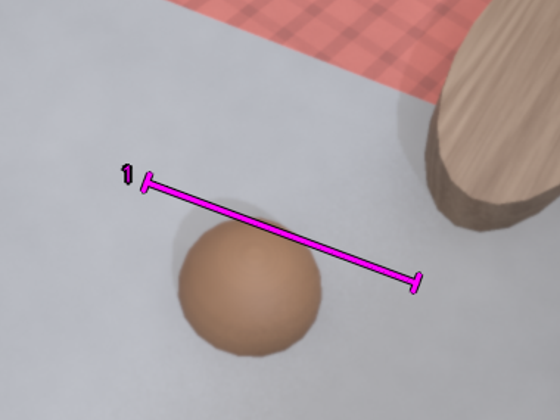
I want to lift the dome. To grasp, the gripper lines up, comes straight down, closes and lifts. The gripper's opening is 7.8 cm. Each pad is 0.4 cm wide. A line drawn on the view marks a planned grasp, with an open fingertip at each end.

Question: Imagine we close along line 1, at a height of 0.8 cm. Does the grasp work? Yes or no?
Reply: No
